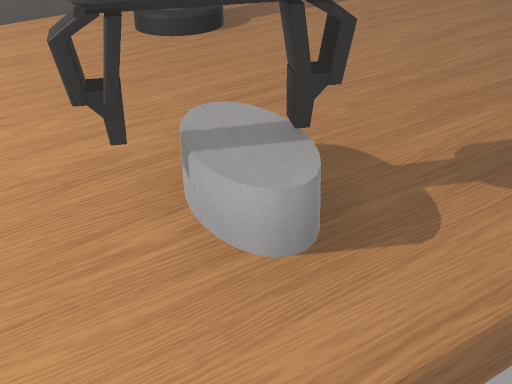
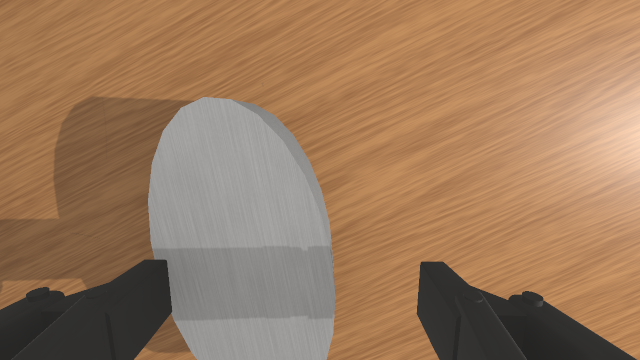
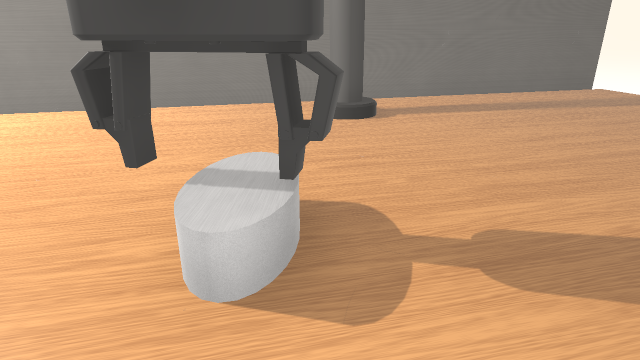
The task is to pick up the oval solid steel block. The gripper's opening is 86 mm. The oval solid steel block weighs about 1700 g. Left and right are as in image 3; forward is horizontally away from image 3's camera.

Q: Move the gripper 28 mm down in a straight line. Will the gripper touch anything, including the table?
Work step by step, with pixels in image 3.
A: Path of the gripper's tip: [213, 167] to [218, 211]
Height above the table: 42 mm to 14 mm
After 7 mm, a finger hits the oval solid steel block at [280, 190].
Answer: Yes.
